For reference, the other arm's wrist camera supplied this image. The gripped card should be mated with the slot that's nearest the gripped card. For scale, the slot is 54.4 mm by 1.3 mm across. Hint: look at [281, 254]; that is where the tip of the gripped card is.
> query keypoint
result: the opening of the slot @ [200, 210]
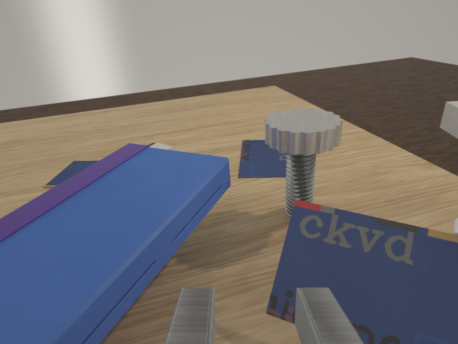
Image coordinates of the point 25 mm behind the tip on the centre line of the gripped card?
[335, 270]
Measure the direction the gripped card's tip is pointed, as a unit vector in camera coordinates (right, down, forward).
[-0.90, -0.18, 0.40]
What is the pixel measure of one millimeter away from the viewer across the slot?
0.8
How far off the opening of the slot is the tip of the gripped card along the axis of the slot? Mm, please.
46.1 mm
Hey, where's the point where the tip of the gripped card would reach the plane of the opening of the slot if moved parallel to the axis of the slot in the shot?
[195, 233]
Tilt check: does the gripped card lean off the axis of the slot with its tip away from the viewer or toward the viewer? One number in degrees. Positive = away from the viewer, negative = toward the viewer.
1
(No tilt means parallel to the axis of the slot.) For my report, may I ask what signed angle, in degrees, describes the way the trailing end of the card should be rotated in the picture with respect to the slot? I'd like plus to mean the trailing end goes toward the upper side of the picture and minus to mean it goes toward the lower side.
+3°
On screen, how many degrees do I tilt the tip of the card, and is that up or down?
3°, down
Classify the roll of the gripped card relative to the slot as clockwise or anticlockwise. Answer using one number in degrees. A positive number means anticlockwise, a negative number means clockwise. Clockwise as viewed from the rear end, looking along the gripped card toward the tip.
44
